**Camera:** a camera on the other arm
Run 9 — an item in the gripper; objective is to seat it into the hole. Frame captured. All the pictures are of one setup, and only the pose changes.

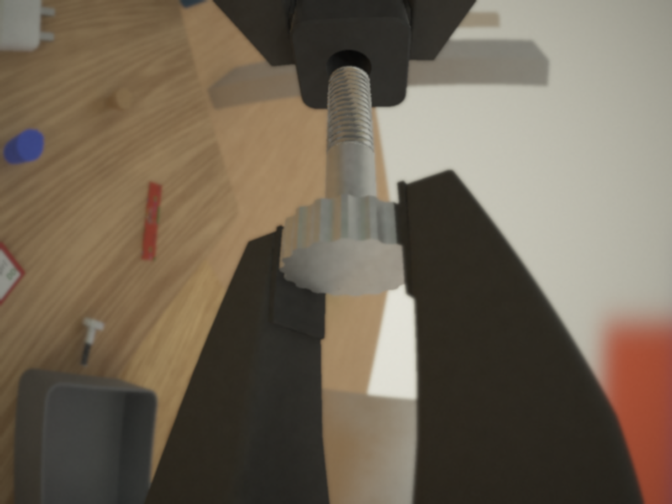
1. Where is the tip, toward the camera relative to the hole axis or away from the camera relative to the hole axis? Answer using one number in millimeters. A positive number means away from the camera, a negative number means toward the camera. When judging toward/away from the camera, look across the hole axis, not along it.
0
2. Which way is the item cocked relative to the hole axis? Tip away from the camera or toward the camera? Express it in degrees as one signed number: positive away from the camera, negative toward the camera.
0
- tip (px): (348,81)
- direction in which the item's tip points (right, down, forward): [0.01, -0.90, 0.44]

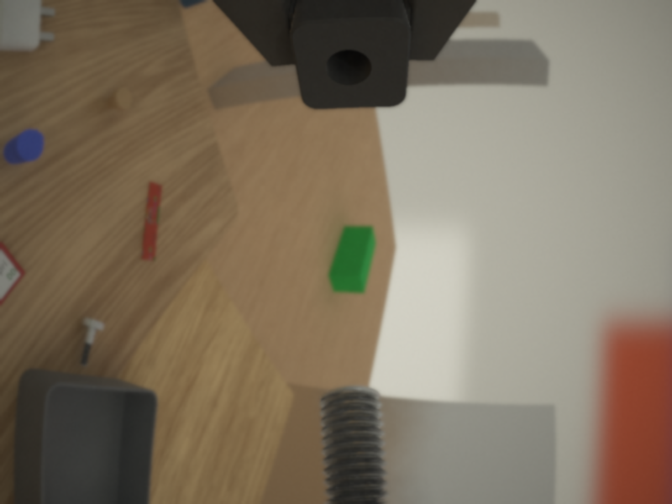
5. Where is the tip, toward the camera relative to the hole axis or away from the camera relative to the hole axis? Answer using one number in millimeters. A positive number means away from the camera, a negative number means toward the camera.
3
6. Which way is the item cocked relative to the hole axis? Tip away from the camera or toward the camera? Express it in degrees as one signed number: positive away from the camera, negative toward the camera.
15
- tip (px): (350,395)
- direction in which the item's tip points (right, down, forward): [-0.05, -0.75, 0.66]

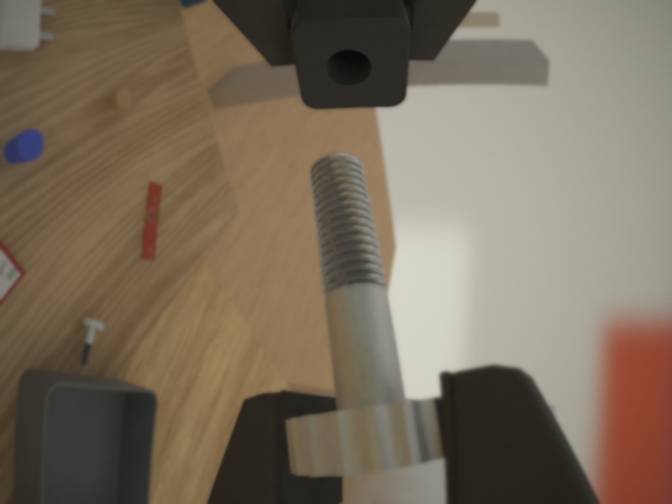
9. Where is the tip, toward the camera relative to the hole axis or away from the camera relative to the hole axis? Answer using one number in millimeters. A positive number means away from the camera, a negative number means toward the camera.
-3
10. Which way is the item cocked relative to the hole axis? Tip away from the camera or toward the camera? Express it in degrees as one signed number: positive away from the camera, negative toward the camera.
1
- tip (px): (336,168)
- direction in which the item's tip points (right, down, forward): [-0.12, -0.88, 0.45]

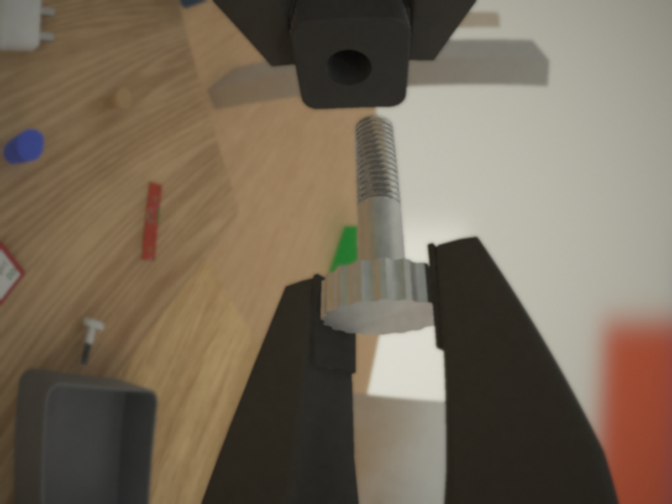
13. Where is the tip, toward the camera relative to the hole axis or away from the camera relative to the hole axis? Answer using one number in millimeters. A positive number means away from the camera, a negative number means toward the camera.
9
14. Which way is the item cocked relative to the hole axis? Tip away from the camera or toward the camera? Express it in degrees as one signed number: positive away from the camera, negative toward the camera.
0
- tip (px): (374,127)
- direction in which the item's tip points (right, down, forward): [0.01, -0.90, 0.44]

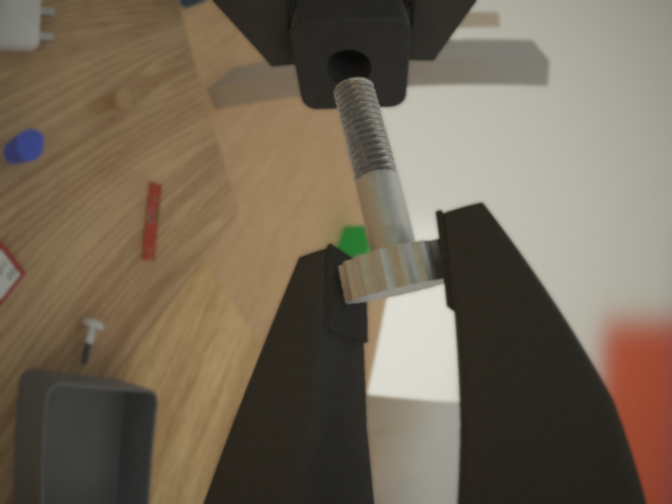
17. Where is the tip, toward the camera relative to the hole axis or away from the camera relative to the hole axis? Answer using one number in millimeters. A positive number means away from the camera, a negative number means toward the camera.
1
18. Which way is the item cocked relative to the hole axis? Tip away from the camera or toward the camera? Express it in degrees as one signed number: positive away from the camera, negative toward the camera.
-15
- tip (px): (353,88)
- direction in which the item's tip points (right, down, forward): [-0.19, -0.96, 0.21]

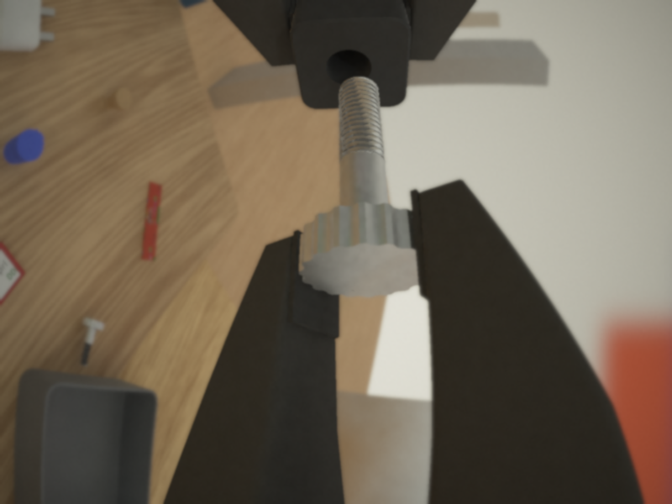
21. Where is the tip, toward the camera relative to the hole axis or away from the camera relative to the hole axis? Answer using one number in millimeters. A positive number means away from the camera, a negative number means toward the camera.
3
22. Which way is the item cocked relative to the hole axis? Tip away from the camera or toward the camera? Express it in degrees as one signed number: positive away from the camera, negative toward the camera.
0
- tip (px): (358,90)
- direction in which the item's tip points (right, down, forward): [0.00, -0.89, 0.45]

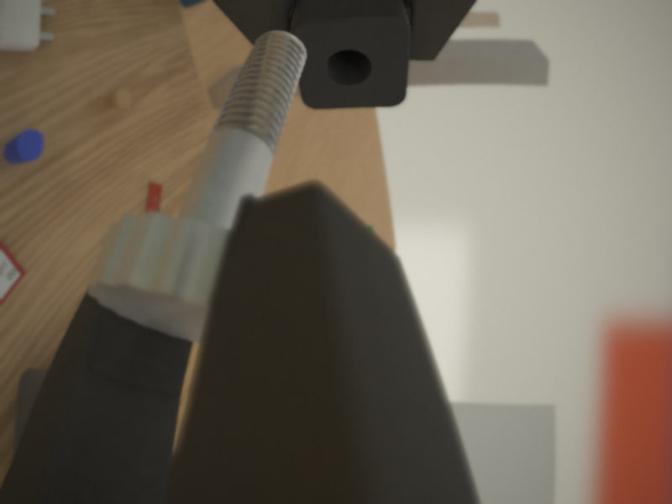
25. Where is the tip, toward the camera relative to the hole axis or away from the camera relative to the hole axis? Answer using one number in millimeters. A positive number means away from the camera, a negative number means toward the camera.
-15
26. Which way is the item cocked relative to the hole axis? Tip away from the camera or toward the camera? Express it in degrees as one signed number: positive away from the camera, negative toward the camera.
-1
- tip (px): (280,51)
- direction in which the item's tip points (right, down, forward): [0.14, -0.89, 0.43]

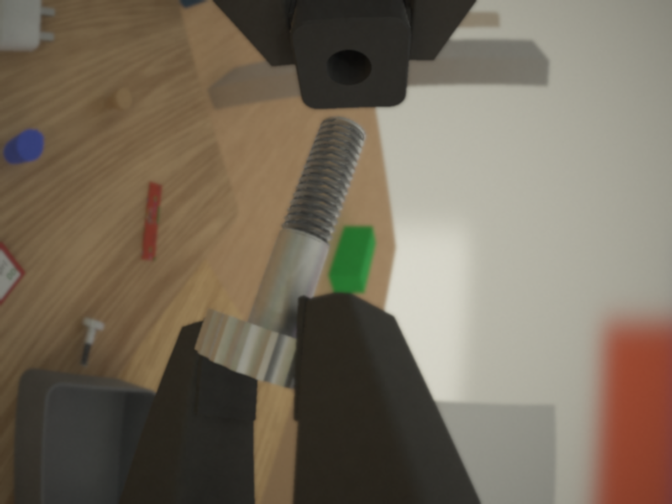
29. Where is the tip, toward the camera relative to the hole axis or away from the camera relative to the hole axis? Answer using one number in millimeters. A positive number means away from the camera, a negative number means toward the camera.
-2
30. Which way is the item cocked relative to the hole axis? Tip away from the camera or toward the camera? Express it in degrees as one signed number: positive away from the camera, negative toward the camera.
-11
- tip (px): (343,129)
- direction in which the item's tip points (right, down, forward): [0.30, -0.92, 0.24]
